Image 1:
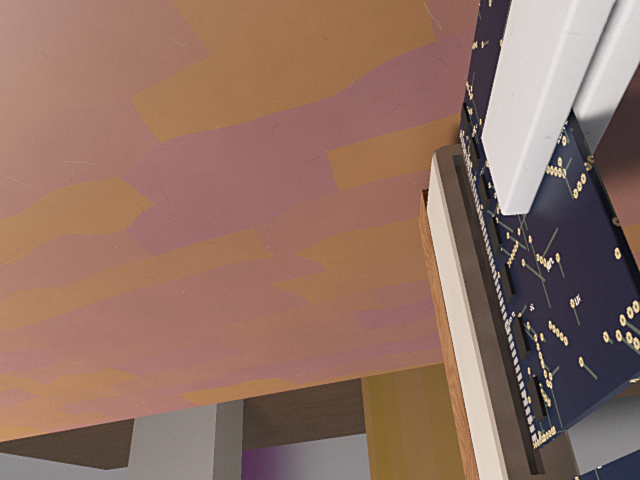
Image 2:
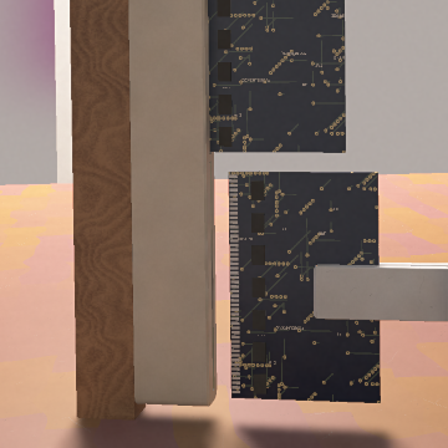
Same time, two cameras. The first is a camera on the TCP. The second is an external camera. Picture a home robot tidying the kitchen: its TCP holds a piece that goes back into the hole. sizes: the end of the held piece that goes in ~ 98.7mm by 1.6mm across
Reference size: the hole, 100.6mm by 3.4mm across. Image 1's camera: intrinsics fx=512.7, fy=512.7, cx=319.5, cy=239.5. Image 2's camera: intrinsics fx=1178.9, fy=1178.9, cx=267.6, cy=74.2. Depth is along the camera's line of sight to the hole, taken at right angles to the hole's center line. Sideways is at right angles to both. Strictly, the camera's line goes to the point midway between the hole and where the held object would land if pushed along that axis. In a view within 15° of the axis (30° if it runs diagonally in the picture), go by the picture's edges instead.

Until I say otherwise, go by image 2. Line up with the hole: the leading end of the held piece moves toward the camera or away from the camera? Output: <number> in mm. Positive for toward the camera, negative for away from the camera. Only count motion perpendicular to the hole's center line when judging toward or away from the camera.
1

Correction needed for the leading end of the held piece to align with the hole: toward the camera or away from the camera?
Toward

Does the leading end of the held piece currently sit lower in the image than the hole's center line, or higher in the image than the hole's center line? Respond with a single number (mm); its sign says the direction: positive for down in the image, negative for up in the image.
4

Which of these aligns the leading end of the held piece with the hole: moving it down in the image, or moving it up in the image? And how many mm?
Up, 4 mm

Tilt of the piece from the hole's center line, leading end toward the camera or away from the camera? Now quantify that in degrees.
0 degrees

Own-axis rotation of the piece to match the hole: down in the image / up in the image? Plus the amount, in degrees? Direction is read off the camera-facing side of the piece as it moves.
Down, 1 degree

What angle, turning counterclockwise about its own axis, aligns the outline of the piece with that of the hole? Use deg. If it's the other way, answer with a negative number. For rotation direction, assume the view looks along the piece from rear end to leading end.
1
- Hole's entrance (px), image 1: (490, 285)
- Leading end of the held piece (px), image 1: (492, 261)
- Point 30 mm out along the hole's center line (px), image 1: (510, 229)
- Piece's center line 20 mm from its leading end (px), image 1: (506, 222)
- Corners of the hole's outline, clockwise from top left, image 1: (452, 157), (462, 156), (544, 470), (529, 471)
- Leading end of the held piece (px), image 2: (230, 284)
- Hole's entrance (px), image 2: (212, 275)
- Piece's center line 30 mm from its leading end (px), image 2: (298, 286)
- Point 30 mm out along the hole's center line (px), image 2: (280, 277)
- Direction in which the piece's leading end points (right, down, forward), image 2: [-0.99, 0.01, 0.16]
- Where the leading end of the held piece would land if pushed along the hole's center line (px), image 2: (212, 284)
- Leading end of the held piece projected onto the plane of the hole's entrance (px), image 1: (487, 274)
